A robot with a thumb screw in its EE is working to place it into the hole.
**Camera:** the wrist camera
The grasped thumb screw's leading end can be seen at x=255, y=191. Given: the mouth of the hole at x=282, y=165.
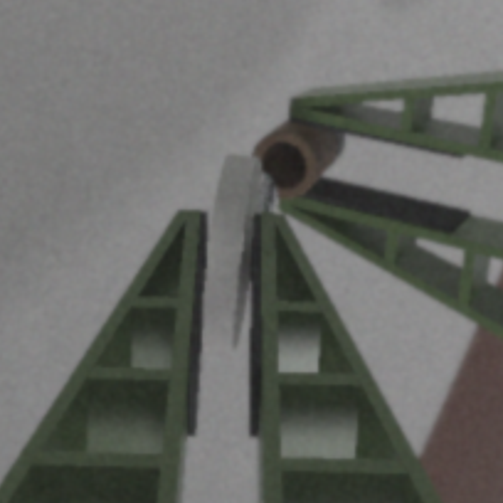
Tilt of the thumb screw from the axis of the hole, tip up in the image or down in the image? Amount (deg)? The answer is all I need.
1° up
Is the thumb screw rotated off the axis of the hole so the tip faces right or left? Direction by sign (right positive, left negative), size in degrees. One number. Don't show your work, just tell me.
-11
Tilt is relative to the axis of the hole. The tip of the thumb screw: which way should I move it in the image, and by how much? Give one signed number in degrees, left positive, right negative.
-11°
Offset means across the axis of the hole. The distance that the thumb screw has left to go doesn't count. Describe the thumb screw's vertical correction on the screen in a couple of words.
Move it up
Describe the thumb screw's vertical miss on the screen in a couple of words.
Too far down
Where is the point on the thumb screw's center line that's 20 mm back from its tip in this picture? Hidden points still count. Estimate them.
x=241, y=228
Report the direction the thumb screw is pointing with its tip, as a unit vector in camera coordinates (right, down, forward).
[0.10, -0.12, 0.99]
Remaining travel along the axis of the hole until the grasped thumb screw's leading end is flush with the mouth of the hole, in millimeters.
10.8 mm
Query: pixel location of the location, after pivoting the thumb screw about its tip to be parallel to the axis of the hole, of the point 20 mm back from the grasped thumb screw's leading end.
x=217, y=224
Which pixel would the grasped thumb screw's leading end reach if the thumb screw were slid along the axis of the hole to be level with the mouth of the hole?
x=273, y=175
